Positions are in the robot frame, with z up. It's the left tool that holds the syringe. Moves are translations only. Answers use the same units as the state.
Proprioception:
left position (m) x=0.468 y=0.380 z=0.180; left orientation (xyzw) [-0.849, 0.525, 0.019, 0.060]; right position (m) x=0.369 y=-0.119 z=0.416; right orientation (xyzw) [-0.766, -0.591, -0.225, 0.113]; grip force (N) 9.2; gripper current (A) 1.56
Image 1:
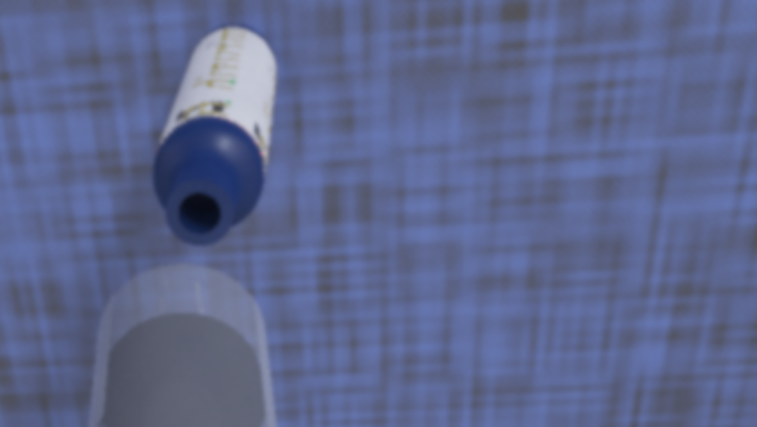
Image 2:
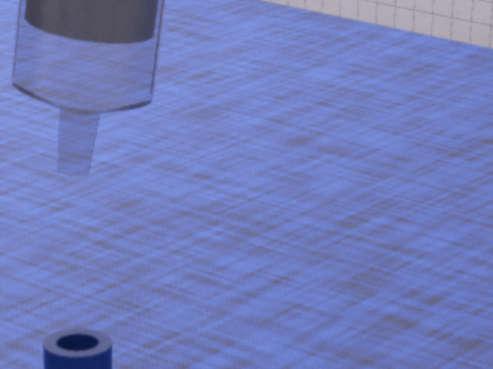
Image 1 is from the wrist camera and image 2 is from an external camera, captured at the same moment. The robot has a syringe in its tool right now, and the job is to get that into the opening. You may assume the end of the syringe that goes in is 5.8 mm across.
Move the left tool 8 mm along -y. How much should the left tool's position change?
x=0.000 y=-0.008 z=0.000
